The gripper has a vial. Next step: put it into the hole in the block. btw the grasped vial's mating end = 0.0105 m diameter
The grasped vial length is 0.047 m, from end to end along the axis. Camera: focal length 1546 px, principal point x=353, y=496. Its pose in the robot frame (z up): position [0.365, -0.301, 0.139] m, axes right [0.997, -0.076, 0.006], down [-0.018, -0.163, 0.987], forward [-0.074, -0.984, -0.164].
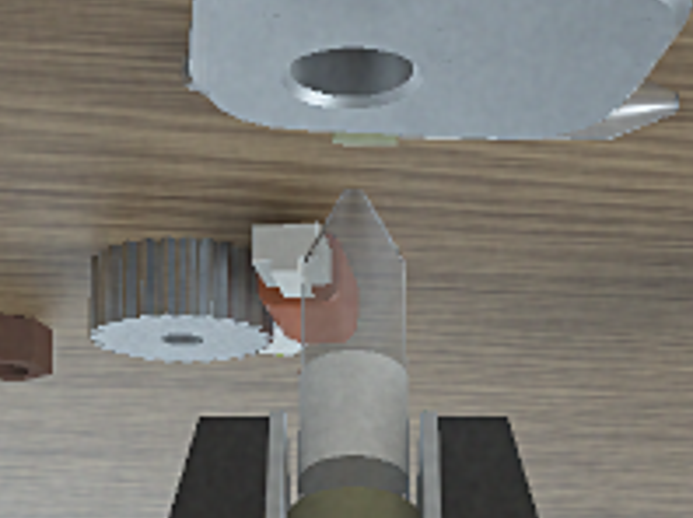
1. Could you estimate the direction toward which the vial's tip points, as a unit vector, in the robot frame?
[-0.02, -0.34, -0.94]
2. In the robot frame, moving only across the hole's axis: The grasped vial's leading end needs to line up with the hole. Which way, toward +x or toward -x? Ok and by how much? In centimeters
0.00 cm
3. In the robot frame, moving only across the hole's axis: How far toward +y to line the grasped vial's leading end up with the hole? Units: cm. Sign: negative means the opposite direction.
0.12
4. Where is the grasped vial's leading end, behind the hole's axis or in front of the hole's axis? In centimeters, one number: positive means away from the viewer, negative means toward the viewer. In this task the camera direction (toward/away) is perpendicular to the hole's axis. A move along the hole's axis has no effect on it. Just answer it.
0.12
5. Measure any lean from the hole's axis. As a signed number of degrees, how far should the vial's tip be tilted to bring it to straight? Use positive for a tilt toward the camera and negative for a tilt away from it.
+20°
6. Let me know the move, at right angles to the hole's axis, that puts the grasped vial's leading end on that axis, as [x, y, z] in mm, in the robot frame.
[0.0, 1.2, 0.0]
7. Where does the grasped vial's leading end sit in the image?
x=353, y=196
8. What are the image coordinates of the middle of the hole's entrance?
x=351, y=79
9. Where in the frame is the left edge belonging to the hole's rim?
x=290, y=79
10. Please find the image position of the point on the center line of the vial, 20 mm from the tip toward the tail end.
x=353, y=354
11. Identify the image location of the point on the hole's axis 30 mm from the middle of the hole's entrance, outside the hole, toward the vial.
x=353, y=356
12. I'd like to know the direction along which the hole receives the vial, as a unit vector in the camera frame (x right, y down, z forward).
[-0.01, -0.99, 0.16]
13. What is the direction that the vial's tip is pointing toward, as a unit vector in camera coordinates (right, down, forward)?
[0.00, -0.87, 0.49]
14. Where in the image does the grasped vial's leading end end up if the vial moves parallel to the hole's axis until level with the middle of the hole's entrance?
x=352, y=84
